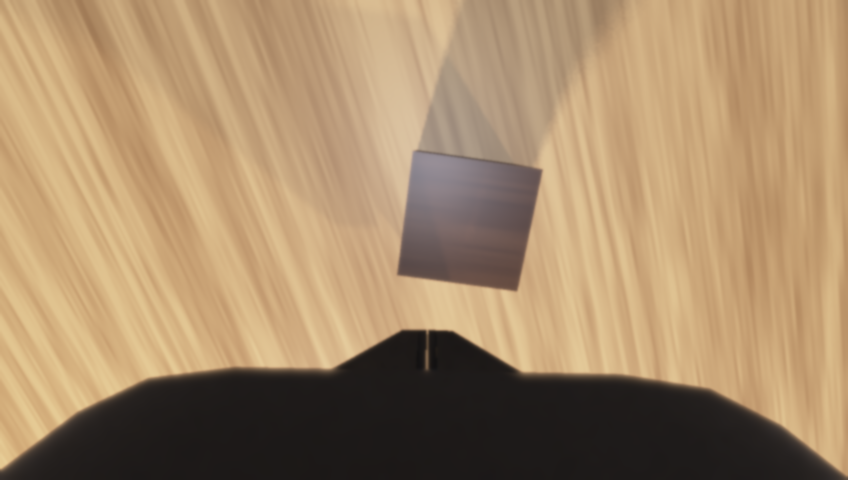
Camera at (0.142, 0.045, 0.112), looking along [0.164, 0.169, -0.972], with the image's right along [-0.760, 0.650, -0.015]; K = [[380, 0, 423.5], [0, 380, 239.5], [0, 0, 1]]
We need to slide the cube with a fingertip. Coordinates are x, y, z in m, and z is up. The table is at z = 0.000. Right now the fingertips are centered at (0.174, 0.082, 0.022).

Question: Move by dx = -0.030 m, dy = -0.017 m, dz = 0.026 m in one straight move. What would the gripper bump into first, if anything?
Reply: Nothing
